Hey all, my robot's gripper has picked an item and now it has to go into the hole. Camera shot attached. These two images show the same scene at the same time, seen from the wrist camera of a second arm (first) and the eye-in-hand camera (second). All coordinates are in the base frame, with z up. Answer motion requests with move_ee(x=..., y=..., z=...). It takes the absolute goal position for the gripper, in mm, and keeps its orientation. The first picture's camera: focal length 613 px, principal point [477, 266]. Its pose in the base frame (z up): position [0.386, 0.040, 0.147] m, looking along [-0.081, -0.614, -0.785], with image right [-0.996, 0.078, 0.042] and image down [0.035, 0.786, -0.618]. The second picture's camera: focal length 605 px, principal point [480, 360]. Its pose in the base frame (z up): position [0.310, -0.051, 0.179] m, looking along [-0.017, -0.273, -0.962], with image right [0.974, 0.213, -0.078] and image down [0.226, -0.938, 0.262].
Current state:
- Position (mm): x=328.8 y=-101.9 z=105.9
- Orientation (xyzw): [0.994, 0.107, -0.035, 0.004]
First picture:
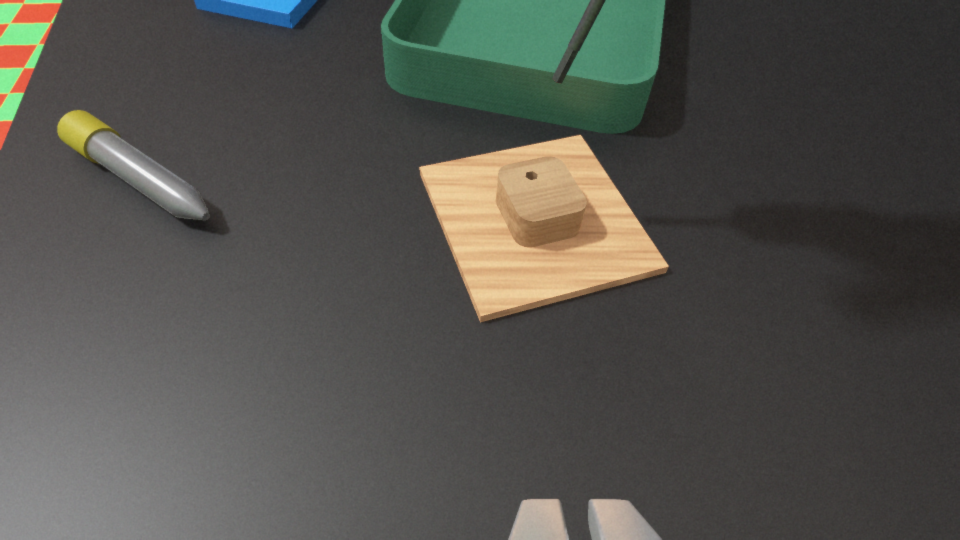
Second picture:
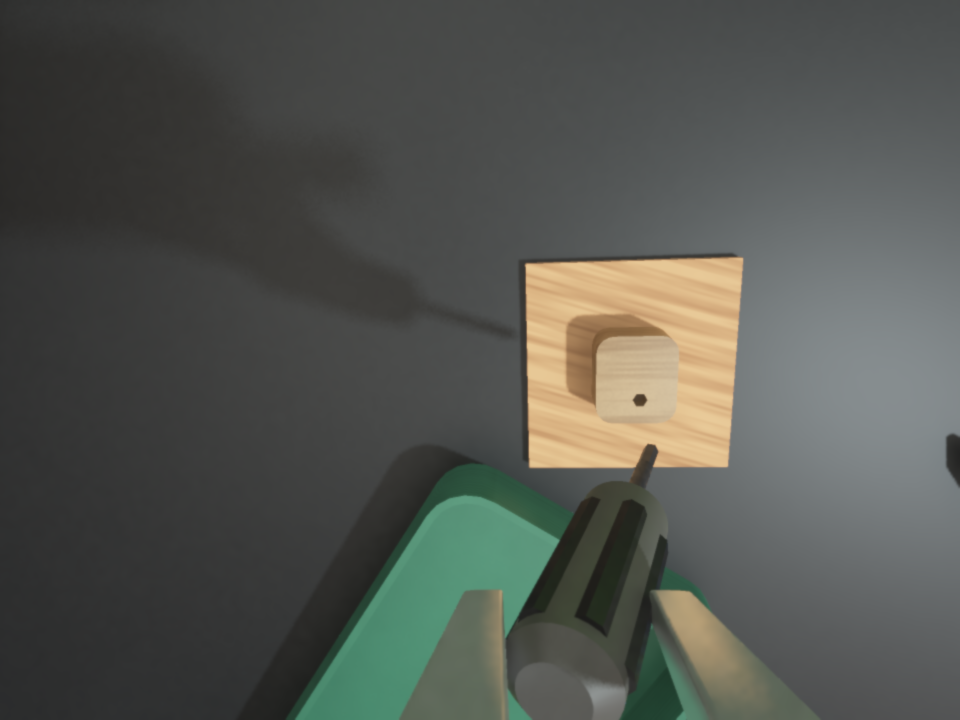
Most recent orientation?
[0.994, 0.107, -0.035, 0.004]
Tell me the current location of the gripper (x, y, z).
x=328.8 y=-101.9 z=105.9
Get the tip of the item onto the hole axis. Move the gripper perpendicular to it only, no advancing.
move_ee(x=332.0, y=-100.9, z=105.9)
